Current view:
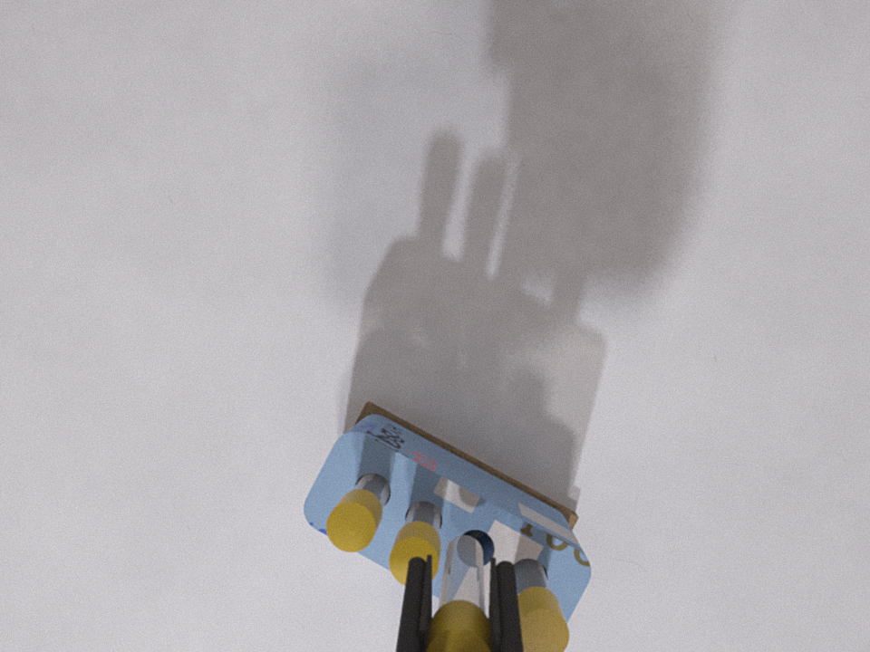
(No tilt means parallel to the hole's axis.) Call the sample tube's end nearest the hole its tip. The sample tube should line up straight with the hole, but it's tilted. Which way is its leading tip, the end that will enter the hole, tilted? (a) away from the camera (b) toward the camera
a

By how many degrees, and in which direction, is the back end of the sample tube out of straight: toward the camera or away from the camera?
2°, toward the camera

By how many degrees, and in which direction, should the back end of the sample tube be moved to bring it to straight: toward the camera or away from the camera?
2°, away from the camera

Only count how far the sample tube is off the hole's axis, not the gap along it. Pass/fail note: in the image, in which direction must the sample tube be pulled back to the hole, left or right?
Right

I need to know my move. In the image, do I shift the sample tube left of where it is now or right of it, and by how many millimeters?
Right of it, 2.6 mm

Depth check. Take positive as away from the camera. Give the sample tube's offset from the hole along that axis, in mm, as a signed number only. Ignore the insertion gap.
-2.1

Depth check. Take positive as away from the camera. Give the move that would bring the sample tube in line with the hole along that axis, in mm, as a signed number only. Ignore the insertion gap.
+2.1

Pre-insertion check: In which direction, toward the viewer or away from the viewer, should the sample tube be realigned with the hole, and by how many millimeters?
Away from the viewer, 2.1 mm
